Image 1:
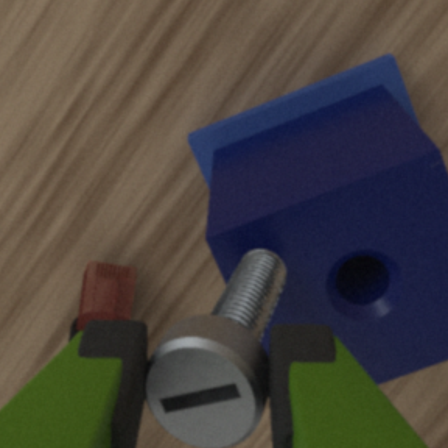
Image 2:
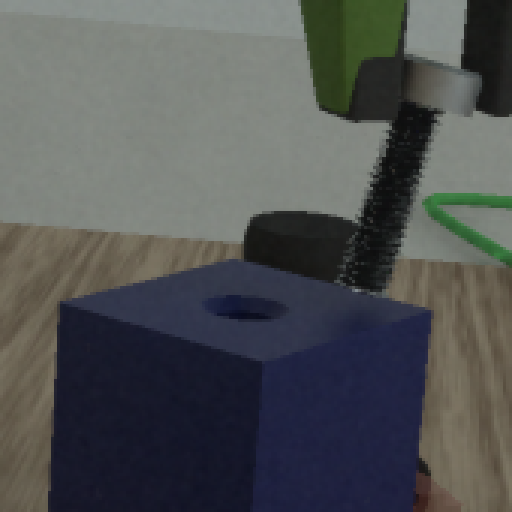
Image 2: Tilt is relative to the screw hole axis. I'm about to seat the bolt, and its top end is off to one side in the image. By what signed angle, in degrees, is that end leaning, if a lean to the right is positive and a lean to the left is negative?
12°

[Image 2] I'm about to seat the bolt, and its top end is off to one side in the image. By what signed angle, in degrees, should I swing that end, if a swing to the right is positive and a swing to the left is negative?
-12°

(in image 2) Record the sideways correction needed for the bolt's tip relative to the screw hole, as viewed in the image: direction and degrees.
Right, 12°

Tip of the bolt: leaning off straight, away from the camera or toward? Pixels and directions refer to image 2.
Toward

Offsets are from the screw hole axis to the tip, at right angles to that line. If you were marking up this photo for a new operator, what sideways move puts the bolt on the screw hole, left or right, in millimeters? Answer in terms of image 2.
Left, 16.2 mm

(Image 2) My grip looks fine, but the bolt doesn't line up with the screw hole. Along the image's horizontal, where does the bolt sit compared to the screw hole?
To the right of it.

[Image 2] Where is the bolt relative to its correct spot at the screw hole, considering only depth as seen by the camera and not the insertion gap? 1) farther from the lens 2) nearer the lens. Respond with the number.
1

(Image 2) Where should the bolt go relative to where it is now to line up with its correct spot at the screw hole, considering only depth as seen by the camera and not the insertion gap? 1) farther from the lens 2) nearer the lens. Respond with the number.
2
